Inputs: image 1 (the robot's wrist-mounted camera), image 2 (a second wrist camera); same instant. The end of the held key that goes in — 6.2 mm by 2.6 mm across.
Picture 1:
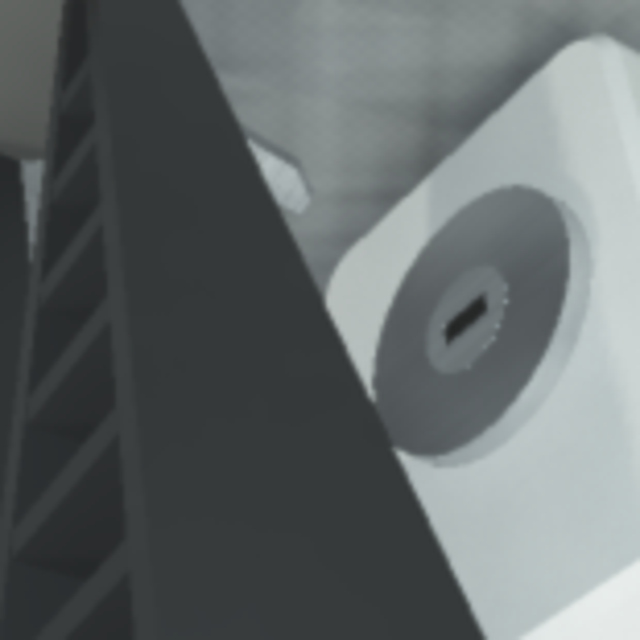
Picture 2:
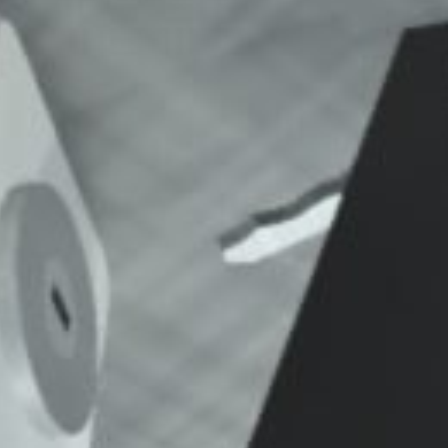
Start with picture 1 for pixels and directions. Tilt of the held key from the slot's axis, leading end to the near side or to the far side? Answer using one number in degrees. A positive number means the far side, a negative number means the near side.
-18
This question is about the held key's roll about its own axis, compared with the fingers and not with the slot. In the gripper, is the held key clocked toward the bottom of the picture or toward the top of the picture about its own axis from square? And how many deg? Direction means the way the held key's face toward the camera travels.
10° up
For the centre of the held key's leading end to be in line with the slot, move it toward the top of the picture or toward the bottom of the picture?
down
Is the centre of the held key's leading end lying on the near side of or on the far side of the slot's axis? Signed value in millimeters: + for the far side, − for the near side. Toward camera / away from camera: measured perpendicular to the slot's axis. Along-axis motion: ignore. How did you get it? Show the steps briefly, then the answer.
Picture 1: leading end at (306, 201), slot at (465, 319)
Picture 2: leading end at (221, 249), slot at (60, 308)
Let g be the gap along the axis, d the offset away from picture 1's camera, and s the offset downward in picture 1
s ≈ -3.6 mm
In picture 1 it looks 19.4 mm out along the axis: 0.85 g + 0.52 d + 0.01 s = 19.4
In picture 2 it looks -4.5 mm across the axis (down is positive): -0.99 d - 0.16 s = -4.5
Solving: g = 19.7 mm, d = 5.1 mm
Final answer: 5.1
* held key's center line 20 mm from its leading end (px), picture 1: (142, 101)
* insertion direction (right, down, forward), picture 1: [0.87, 0.42, 0.27]
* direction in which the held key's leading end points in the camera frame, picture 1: [0.85, 0.52, -0.03]
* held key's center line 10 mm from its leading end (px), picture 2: (296, 215)
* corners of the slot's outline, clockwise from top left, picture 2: (53, 280), (69, 317), (67, 335), (50, 297)
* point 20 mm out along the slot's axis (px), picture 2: (222, 285)
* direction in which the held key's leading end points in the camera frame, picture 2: [-0.91, 0.42, -0.08]
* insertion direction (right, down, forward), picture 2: [-0.99, 0.14, 0.06]
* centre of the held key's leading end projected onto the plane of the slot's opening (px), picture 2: (66, 271)
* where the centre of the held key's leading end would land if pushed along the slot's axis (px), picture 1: (457, 277)
